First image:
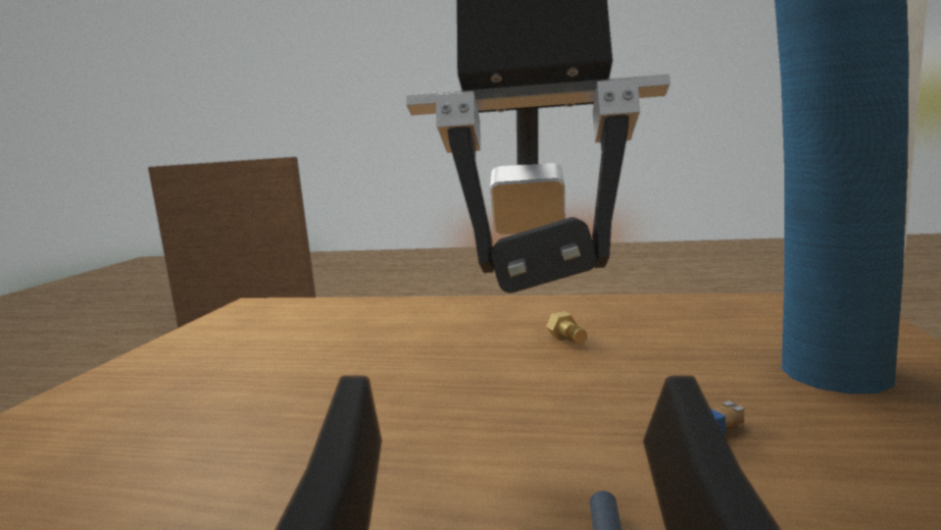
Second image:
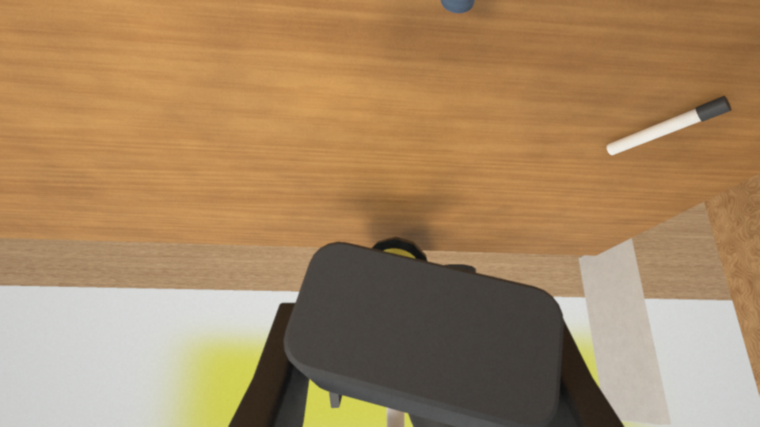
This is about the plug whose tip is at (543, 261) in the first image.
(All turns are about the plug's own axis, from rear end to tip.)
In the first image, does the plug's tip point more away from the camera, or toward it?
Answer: toward
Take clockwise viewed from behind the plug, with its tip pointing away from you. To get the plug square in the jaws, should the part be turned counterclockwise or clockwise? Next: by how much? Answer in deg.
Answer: counterclockwise, 14°
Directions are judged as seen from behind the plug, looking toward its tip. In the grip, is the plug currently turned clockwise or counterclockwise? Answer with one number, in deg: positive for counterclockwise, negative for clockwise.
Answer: -14
